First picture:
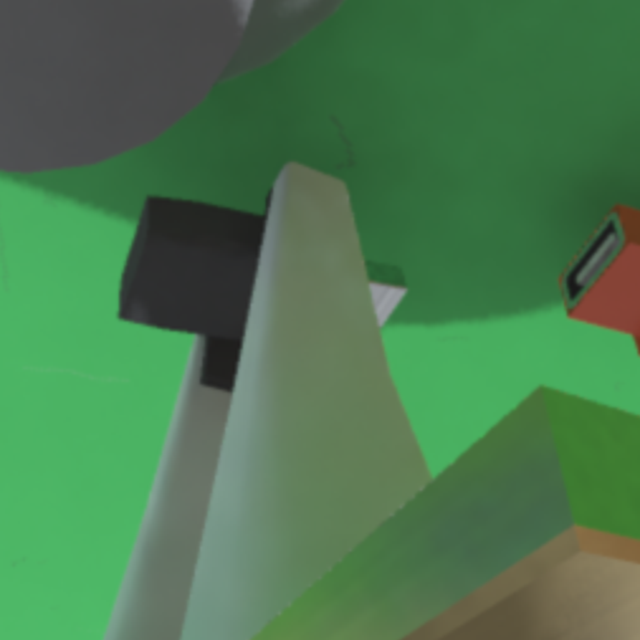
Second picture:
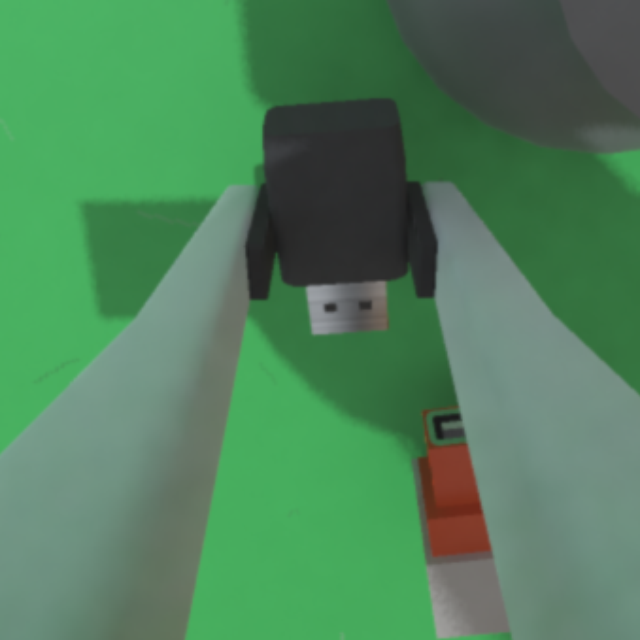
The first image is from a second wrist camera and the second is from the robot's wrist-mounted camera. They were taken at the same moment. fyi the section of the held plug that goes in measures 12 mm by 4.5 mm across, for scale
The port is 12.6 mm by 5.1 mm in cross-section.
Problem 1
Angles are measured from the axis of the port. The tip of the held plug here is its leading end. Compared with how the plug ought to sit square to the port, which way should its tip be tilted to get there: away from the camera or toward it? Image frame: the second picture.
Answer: Toward it
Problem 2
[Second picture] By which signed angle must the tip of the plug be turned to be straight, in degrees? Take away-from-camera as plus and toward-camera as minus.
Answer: -10.1°
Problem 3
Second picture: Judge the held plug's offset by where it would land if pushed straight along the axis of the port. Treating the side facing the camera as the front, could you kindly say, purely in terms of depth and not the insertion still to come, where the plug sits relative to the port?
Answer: In front of it
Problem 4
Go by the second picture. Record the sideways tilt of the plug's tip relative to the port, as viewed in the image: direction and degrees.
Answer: Left, 4.6°
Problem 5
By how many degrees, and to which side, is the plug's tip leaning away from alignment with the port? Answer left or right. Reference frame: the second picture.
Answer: 4.6 degrees, left
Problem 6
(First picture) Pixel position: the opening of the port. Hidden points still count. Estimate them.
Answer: [591, 261]
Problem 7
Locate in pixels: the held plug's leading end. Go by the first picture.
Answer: [387, 304]
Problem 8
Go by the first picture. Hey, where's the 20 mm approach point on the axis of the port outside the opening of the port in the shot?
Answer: [463, 224]
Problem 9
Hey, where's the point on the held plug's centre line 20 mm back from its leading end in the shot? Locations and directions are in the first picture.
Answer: [258, 281]
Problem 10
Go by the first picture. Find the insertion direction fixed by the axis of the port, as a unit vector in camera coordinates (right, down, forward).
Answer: [0.94, 0.24, 0.25]
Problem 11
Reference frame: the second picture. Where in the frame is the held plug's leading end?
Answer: [349, 322]
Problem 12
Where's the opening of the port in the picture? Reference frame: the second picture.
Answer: [470, 423]
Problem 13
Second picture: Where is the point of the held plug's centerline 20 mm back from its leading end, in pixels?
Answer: [340, 221]
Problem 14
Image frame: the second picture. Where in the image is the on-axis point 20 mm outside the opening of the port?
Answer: [459, 326]
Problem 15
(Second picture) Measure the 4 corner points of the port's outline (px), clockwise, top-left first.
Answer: [431, 416], [503, 407], [511, 431], [436, 440]
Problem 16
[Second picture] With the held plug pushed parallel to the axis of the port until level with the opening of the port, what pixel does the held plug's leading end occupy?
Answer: [371, 440]
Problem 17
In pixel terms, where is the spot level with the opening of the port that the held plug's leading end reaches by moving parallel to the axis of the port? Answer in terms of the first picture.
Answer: [532, 341]
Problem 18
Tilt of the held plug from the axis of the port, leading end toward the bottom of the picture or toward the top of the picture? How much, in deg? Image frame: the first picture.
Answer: 3.3° up
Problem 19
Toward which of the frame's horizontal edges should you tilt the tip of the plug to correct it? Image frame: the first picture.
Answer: Toward the bottom edge
